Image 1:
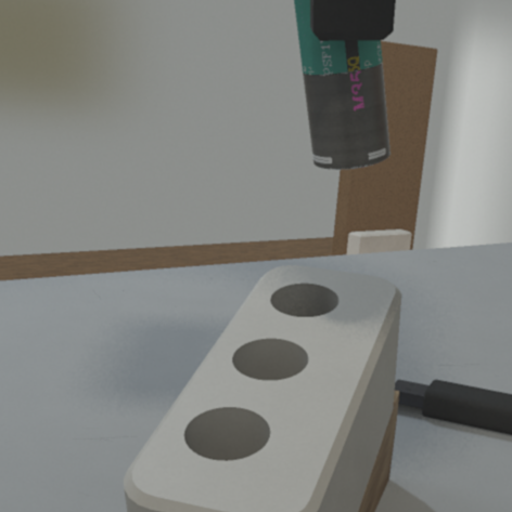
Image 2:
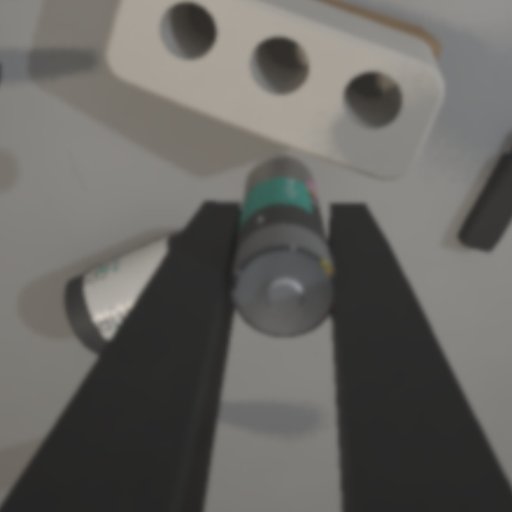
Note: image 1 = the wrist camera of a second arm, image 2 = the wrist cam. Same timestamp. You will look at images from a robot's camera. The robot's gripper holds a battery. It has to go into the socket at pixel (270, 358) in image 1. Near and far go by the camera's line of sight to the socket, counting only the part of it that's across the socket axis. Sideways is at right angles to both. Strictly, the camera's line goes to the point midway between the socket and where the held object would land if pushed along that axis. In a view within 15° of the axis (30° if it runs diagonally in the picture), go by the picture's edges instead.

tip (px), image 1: [352, 160]
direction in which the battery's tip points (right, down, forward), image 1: [0.13, 0.90, 0.40]
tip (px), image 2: [280, 187]
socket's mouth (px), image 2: [279, 66]
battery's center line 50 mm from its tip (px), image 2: [284, 294]
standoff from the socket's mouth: 40.3 mm
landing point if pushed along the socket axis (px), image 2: [300, 125]
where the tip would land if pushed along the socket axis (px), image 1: [344, 342]
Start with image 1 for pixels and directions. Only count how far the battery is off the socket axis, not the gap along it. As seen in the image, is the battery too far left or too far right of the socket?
Too far right
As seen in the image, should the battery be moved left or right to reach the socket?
Left
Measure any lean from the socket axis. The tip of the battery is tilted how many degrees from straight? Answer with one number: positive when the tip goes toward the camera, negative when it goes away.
+8°
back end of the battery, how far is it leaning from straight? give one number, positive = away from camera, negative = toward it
+8°
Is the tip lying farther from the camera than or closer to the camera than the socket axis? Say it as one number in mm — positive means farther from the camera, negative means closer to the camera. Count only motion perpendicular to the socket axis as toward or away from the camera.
6.5
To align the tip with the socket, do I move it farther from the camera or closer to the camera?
closer
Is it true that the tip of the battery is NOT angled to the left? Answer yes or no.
yes
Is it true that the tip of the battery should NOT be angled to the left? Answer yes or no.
no
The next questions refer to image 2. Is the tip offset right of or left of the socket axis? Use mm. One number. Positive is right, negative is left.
10.9
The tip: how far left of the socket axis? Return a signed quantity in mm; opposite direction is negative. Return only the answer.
-10.9
